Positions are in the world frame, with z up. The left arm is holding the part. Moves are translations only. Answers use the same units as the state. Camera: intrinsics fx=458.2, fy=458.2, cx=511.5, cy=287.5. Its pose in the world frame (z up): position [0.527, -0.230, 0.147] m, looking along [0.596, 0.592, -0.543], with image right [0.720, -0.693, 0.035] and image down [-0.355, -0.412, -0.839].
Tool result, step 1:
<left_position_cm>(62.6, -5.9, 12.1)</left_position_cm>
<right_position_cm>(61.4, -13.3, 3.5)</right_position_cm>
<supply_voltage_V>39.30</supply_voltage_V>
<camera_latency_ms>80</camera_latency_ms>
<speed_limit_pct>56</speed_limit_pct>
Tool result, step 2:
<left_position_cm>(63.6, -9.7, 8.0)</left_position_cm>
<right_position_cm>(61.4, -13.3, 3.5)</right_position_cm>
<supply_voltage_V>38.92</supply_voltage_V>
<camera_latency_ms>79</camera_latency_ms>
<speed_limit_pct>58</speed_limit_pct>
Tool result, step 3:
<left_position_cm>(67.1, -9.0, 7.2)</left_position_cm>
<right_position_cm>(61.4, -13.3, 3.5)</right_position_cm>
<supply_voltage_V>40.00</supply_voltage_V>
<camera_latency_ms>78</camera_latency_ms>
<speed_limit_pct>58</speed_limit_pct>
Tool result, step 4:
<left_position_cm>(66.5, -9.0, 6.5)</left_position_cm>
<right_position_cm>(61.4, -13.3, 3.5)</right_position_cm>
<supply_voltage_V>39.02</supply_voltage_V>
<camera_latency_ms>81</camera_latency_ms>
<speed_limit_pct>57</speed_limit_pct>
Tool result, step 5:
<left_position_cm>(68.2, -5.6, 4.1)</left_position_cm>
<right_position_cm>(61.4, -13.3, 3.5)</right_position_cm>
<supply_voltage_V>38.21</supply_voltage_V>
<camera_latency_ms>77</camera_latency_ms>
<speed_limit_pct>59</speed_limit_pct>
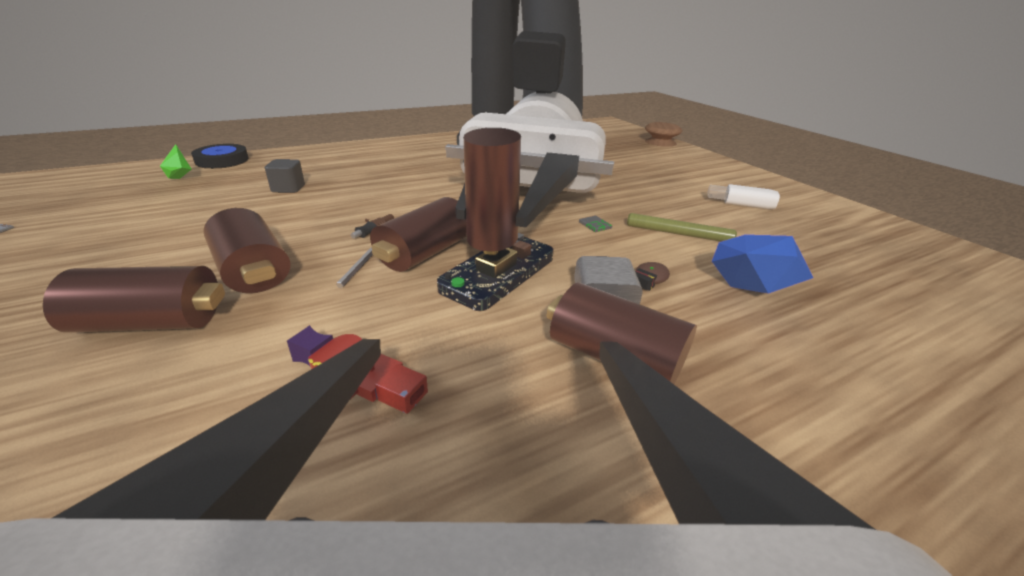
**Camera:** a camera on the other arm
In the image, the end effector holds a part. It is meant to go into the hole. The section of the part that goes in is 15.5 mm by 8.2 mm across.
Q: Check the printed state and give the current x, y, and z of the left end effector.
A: (68.2, -5.6, 4.1)
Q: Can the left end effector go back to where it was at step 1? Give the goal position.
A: (62.6, -5.9, 12.1)
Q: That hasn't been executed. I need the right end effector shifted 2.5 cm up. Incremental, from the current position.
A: (0.0, 0.0, 2.5)
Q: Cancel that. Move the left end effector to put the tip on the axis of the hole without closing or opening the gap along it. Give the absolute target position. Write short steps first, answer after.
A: Now at (68.2, -5.6, 4.1)
Move by (0.0, -0.3, 0.0)
x: 68.2 + 0.0 = 68.2
y: -5.6 - 0.3 = -5.9
z: 4.1 + 0.0 = 4.1
Answer: (68.2, -5.9, 4.1)
